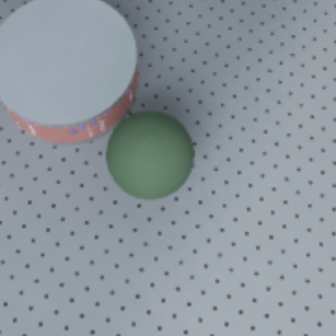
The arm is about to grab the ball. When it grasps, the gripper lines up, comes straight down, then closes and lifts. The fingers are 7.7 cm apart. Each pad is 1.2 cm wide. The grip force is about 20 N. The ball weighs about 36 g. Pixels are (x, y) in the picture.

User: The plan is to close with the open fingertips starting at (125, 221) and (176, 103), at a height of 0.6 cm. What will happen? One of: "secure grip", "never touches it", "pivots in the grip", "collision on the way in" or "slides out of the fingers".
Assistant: secure grip
